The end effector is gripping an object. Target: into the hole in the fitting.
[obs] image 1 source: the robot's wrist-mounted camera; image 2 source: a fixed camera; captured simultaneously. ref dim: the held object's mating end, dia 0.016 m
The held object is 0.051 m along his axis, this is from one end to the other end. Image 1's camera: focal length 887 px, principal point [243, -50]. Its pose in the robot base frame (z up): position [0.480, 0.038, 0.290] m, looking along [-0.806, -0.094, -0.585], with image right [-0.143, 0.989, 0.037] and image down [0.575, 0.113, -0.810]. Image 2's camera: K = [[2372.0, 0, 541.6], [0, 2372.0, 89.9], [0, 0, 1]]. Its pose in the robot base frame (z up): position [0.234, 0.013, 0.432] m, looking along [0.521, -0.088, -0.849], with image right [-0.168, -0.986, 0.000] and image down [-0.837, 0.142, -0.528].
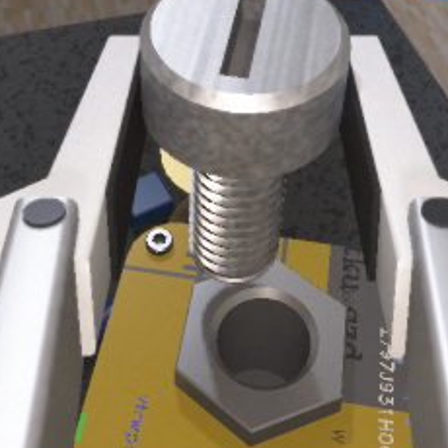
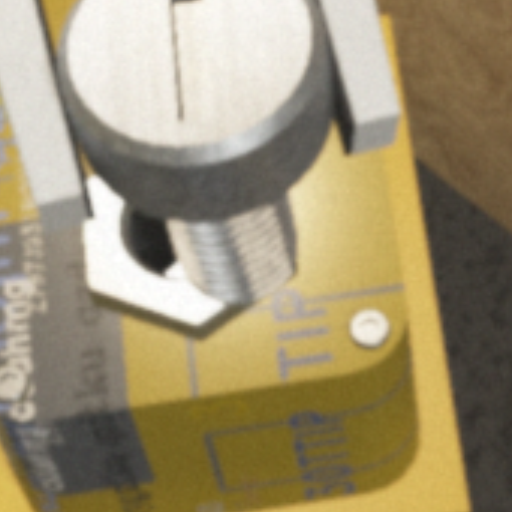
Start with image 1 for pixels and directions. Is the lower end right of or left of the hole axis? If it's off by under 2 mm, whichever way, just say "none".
left
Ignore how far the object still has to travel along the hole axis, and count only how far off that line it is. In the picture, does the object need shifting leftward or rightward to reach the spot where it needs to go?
It needs shifting rightward.
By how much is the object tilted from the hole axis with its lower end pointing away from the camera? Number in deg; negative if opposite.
0
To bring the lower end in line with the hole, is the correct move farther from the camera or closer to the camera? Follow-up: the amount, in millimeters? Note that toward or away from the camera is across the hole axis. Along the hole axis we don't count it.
11 mm closer
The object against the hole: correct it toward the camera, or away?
toward the camera
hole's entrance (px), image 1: [264, 336]
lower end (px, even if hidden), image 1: [234, 246]
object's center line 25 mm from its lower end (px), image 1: [239, 150]
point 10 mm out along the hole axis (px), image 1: [267, 302]
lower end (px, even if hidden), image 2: [240, 253]
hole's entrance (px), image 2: [186, 220]
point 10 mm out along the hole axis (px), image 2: [176, 184]
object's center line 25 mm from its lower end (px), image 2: [217, 157]
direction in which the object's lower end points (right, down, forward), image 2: [0.00, 0.53, 0.85]
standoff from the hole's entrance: 8 mm
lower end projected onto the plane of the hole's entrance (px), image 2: [246, 283]
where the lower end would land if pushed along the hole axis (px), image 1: [232, 274]
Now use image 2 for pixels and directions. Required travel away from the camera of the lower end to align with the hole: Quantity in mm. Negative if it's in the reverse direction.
12
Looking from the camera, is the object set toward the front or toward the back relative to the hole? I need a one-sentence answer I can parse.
It is set toward the front.
